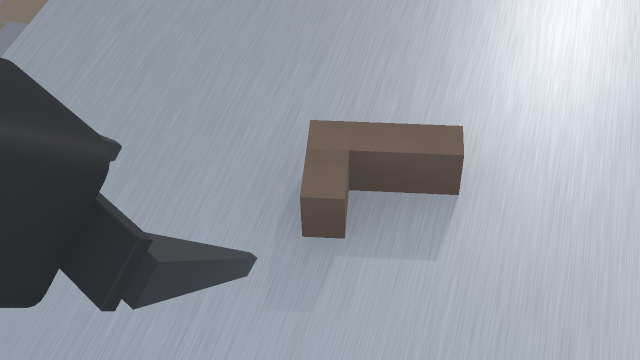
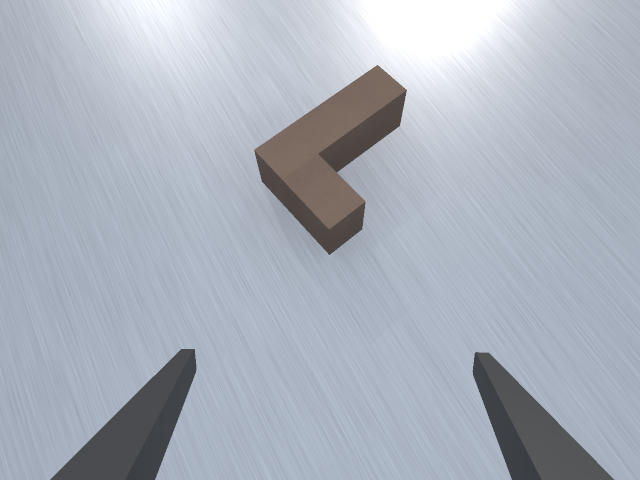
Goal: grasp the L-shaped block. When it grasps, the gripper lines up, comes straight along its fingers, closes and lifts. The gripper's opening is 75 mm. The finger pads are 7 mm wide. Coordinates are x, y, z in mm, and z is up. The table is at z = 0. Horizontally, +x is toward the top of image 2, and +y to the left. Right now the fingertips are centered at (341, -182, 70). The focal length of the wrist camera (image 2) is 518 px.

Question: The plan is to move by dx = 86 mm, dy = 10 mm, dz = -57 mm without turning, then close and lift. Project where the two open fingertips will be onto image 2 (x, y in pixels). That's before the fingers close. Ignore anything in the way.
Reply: (223, 188) and (394, 189)

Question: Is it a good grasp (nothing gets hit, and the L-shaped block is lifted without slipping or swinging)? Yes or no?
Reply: Yes

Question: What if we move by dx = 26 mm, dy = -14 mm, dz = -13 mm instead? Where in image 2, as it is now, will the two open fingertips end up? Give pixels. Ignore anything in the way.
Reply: (257, 283) and (498, 285)

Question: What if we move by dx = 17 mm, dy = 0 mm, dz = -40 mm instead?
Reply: (228, 332) and (440, 334)

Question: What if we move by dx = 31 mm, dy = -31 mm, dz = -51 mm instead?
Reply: (316, 302) and (513, 304)
